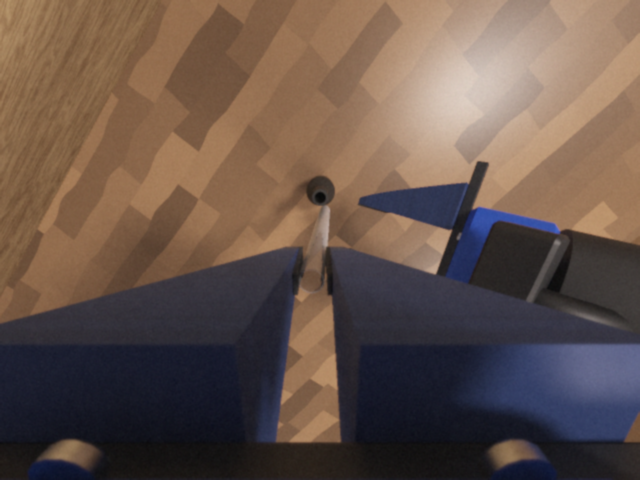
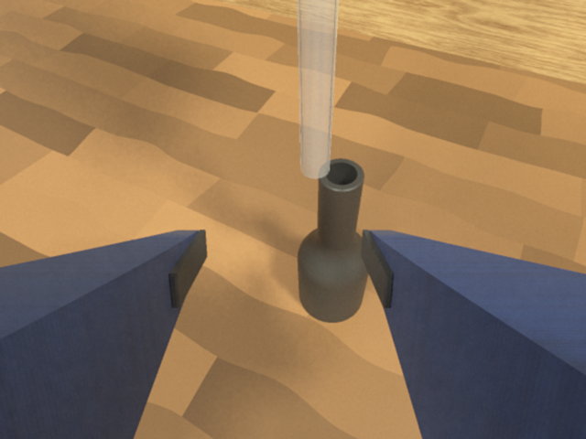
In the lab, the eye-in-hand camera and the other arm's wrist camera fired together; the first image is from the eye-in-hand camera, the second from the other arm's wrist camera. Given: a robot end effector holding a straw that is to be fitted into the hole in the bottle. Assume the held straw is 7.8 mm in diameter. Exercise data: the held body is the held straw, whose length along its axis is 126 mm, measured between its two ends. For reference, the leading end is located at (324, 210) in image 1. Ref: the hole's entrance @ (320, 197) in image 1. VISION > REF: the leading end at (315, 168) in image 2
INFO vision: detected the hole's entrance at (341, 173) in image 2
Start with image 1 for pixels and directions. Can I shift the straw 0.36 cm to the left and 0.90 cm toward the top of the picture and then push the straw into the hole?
No. Swing the straw's tail end 2° to the right, pivoting on its leading end. Then make that move, and guide it straight in.
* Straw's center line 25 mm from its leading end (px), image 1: (323, 216)
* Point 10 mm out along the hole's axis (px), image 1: (320, 199)
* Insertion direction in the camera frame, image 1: [0.01, -0.29, 0.96]
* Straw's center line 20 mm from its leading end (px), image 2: (316, 104)
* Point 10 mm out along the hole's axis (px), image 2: (343, 147)
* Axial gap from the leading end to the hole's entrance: 0.77 cm
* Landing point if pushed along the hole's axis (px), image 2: (314, 187)
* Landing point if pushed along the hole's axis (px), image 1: (324, 208)

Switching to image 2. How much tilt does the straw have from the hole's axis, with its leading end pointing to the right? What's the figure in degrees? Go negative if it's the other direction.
0

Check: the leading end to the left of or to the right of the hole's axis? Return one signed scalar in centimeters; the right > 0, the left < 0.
-0.75
